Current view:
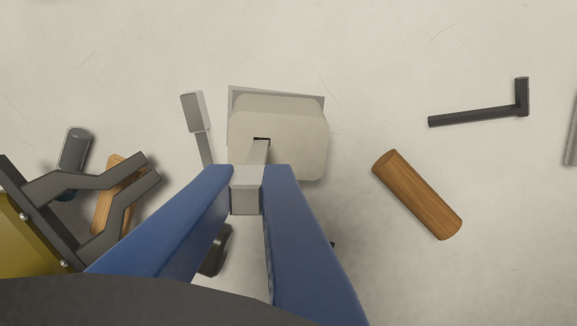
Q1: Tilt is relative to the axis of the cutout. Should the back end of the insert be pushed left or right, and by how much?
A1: Right, 3°

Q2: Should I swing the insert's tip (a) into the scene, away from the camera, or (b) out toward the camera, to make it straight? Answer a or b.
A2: b

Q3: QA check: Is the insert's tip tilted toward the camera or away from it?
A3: The tip is tilted 5° away from the camera.

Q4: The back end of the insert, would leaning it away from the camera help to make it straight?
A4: Yes
